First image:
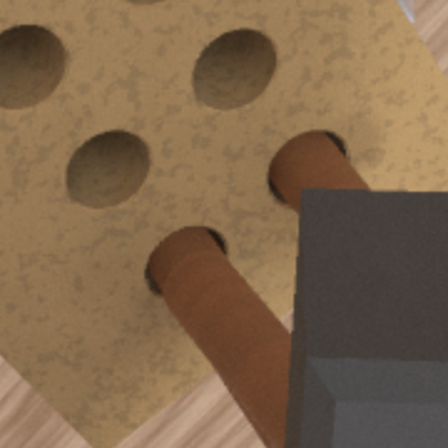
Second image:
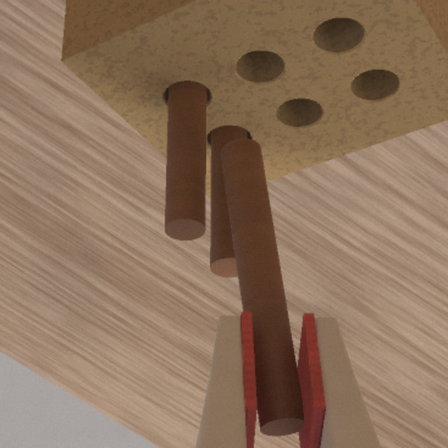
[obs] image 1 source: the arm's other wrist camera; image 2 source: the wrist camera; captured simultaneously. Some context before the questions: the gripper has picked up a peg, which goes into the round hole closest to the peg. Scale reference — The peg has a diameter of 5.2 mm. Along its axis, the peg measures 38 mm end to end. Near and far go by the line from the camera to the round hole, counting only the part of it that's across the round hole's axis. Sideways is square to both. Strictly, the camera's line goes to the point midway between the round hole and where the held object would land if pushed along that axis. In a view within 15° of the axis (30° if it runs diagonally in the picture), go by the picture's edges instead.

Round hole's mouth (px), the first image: [109, 171]
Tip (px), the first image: [199, 286]
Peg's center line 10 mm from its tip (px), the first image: [257, 357]
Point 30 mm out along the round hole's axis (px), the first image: [281, 427]
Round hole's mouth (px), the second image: [259, 68]
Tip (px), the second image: [240, 151]
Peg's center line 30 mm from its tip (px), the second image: [273, 361]
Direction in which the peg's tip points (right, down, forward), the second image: [-0.09, -0.89, 0.44]
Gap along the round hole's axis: 11.7 mm
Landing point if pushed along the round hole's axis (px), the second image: [240, 78]
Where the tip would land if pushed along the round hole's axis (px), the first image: [137, 195]
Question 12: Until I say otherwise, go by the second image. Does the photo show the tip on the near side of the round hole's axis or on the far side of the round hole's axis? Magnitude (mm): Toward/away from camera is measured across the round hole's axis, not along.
Far side, 2.0 mm
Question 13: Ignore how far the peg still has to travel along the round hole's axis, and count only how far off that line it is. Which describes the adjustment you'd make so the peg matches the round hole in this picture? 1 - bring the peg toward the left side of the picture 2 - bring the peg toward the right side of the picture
2
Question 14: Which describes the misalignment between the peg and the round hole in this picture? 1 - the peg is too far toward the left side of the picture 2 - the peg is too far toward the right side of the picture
1
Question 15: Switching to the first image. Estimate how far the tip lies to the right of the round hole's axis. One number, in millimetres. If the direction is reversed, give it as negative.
+0.7
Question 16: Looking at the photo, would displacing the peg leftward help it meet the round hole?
Yes
